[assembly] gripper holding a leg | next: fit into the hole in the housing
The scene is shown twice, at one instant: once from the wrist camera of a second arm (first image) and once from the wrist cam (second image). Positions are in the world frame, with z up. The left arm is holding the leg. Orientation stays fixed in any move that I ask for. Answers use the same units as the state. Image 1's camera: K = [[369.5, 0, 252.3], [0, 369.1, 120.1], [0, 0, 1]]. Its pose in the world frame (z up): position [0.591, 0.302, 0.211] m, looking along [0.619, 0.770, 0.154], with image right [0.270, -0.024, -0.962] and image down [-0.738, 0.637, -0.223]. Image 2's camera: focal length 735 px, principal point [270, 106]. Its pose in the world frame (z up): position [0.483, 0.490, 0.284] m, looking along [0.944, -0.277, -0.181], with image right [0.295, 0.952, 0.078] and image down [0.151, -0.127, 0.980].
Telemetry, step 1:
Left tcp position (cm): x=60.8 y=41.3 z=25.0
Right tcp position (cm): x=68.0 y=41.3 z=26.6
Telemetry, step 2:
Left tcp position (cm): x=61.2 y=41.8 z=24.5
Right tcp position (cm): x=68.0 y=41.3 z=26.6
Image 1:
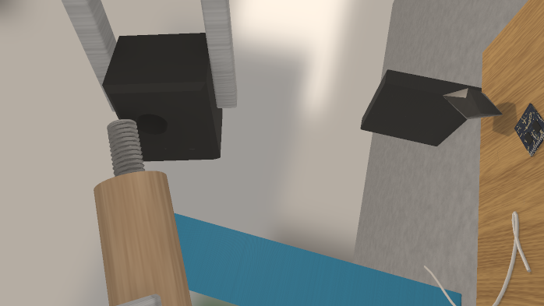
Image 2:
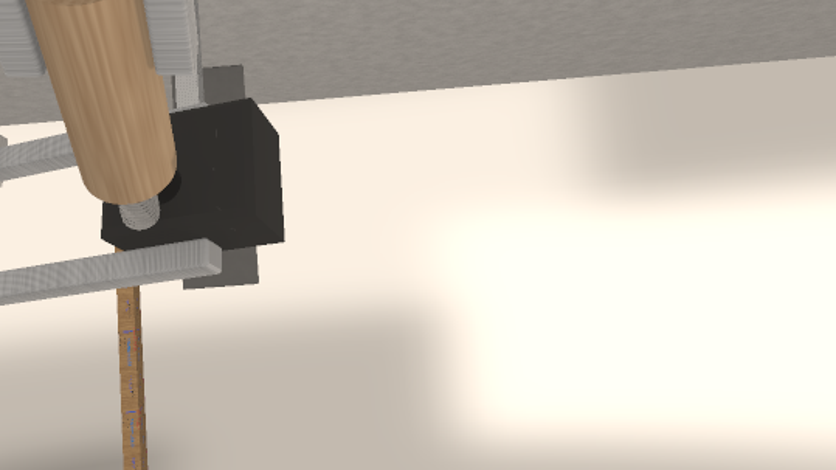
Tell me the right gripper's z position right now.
26.6
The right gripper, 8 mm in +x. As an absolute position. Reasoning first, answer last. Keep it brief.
Now at x=68.0 y=41.3 z=26.6
Move by x=0.8 y=0.0 z=0.0
x: 68.0 + 0.8 = 68.8
y: 41.3 + 0.0 = 41.3
z: 26.6 + 0.0 = 26.6
Final answer: x=68.8 y=41.3 z=26.6
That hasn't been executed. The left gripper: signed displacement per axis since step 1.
x=0.4 y=0.5 z=-0.5
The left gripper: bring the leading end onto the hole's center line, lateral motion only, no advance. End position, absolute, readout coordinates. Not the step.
x=61.5 y=42.1 z=23.6
